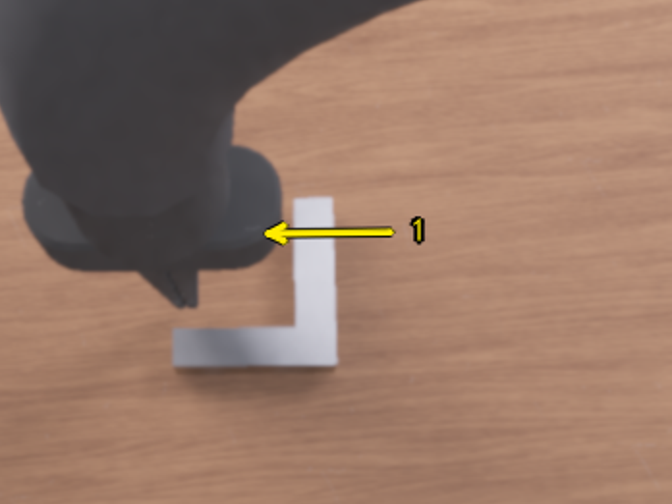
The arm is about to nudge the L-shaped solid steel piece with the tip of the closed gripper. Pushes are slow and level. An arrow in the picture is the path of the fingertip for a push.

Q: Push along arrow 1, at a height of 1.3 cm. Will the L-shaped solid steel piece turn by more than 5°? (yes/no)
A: yes
